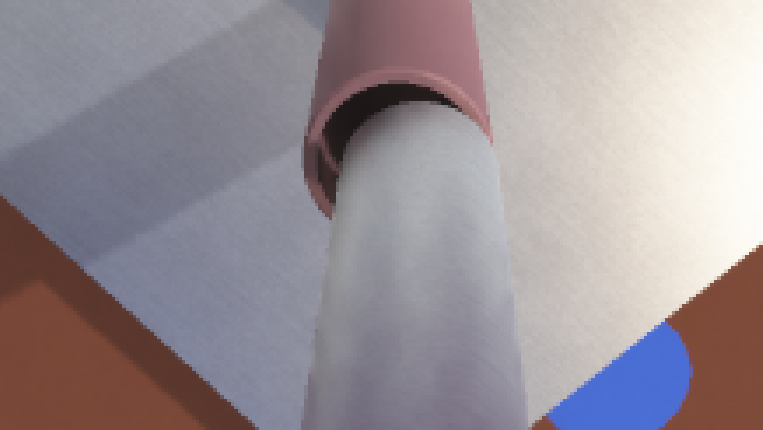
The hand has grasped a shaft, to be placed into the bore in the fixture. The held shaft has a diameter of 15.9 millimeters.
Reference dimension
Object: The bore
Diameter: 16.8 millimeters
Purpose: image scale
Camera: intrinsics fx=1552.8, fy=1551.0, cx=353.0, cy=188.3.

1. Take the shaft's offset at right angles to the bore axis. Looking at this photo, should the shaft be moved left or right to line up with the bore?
It should be moved left.

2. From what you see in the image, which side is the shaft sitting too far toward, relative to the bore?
The right

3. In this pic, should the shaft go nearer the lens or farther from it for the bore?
Nearer
